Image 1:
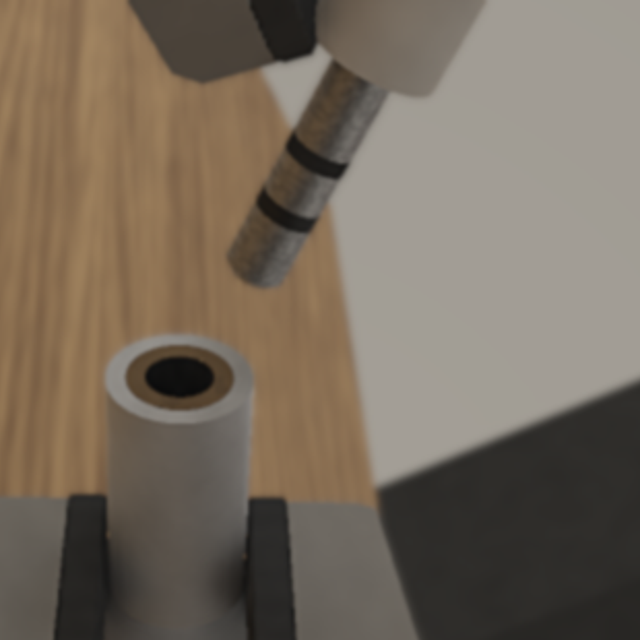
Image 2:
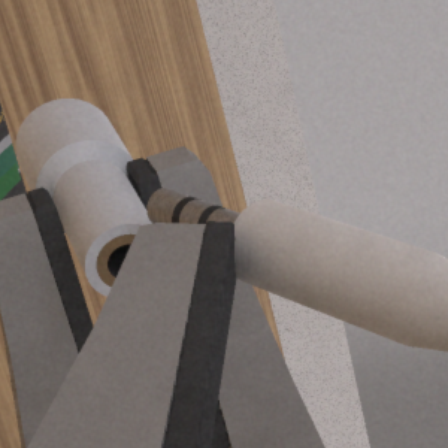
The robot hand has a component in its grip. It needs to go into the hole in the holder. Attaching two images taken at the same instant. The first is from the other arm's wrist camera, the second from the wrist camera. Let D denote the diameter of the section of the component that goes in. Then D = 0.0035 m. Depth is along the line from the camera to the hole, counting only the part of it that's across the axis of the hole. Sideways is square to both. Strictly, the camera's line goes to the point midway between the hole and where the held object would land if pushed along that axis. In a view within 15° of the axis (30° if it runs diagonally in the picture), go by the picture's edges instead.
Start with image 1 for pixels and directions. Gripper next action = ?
Swing the component's tail end 24° to the left and 4° toward the viewer, pivoting on its tip. Shift the component 3.7 mm to the left and 6.2 mm toward the viewer. Then push it straight in.

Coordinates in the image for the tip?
[250, 275]

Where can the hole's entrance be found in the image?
[179, 377]

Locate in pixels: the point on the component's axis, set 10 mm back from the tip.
[335, 122]

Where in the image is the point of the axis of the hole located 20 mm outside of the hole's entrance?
[185, 25]

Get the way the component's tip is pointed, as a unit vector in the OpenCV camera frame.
[-0.43, 0.69, 0.58]

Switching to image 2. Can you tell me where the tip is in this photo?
[158, 205]

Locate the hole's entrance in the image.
[127, 262]

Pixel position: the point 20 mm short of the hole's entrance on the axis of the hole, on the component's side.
[185, 372]

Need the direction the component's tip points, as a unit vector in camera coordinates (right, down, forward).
[-0.72, -0.26, 0.64]

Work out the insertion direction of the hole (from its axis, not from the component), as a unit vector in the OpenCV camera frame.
[-0.40, -0.48, 0.78]

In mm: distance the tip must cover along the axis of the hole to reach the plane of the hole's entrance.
2.5 mm

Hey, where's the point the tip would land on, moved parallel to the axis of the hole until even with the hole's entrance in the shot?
[151, 194]

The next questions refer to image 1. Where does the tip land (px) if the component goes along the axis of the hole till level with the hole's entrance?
[248, 313]
